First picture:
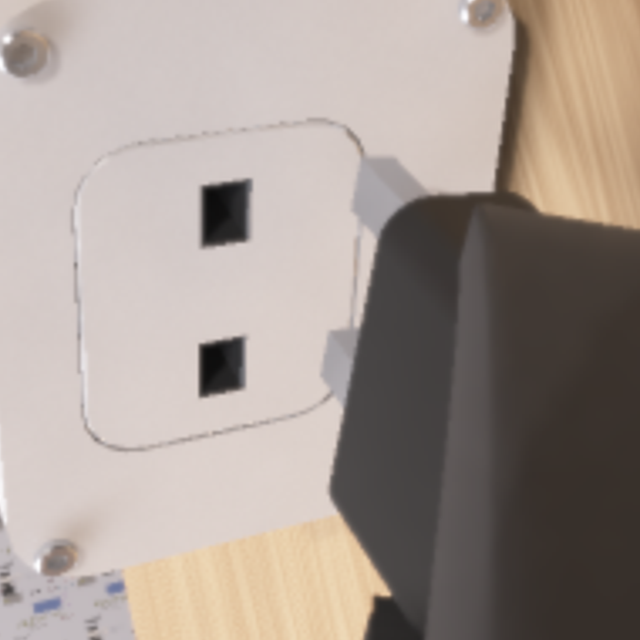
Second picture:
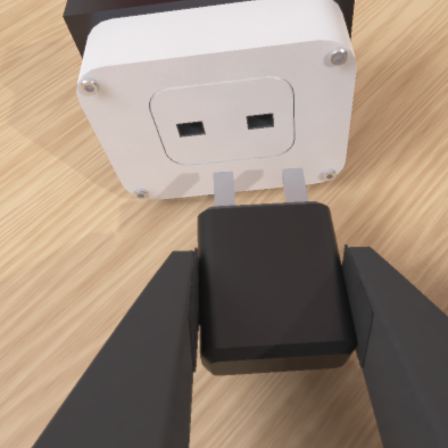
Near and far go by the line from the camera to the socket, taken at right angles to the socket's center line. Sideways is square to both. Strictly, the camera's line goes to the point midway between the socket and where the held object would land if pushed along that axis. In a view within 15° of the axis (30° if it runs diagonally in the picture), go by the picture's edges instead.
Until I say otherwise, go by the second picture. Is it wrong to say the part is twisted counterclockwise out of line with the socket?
Yes

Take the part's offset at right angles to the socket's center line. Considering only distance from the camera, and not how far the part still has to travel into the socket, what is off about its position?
It is too far from the camera

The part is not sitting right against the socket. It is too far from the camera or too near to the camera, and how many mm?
Too far from the camera, by 10.7 mm.

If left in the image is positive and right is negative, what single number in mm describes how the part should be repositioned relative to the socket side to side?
+9.2 mm

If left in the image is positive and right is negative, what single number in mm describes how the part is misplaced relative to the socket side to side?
-9.2 mm
